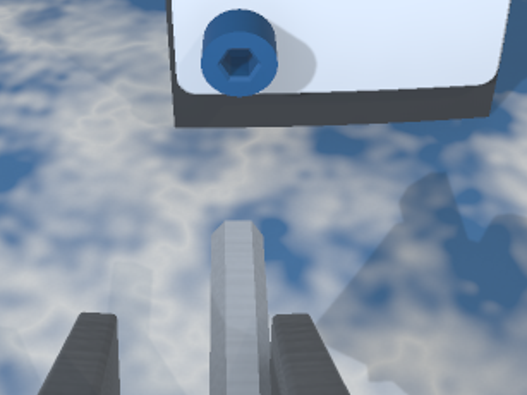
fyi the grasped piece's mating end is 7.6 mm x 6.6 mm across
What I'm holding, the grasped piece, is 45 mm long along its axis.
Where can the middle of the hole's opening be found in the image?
[239, 65]

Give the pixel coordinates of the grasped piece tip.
[237, 233]

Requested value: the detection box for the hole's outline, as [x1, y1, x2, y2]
[221, 51, 256, 78]

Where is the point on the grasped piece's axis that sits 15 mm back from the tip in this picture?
[239, 315]

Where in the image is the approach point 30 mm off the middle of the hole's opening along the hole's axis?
[238, 156]

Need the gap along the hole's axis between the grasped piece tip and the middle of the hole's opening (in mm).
51.9

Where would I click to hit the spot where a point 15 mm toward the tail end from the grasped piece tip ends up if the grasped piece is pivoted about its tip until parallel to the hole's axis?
[235, 313]

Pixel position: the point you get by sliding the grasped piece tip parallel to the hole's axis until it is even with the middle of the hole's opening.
[238, 52]

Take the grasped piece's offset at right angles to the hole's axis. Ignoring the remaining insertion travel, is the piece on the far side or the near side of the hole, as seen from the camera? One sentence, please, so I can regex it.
It is on the near side.

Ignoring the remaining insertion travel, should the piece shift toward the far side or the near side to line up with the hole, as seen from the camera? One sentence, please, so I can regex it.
It should shift toward the far side.

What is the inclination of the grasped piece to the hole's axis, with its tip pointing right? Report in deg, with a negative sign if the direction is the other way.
-2

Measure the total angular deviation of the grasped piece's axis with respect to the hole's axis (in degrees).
3
